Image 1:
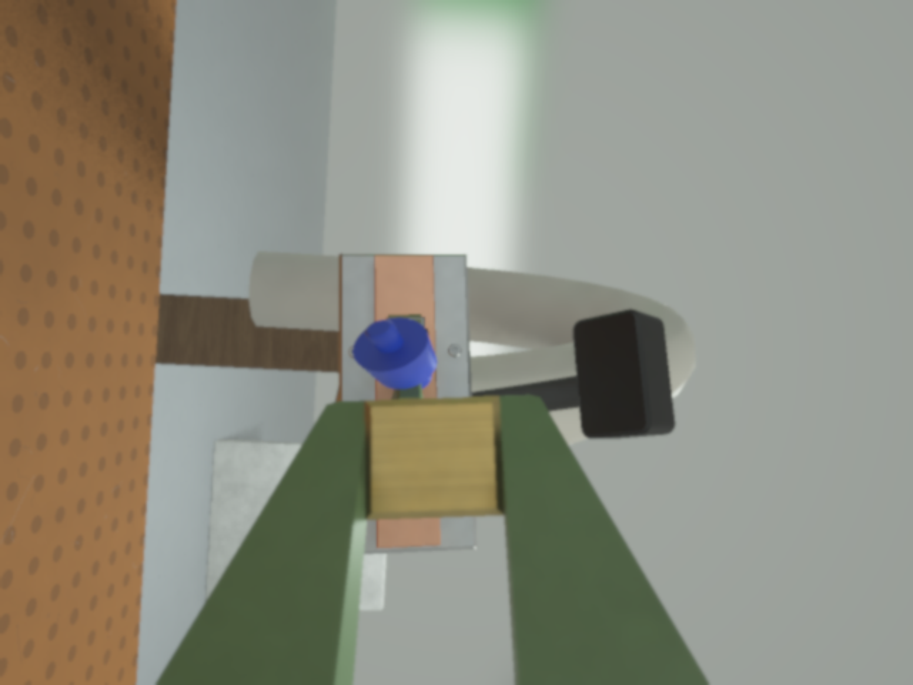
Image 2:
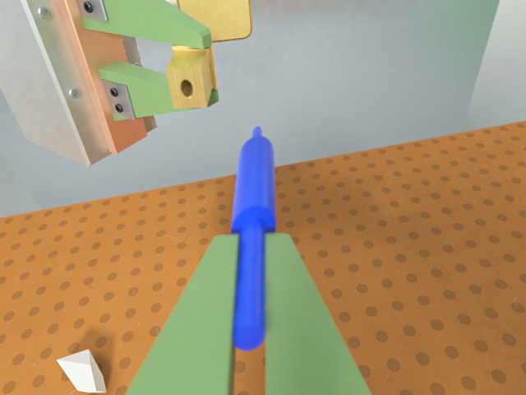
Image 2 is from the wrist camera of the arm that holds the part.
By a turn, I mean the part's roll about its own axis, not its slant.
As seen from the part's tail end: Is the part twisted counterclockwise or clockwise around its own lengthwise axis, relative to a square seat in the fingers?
clockwise
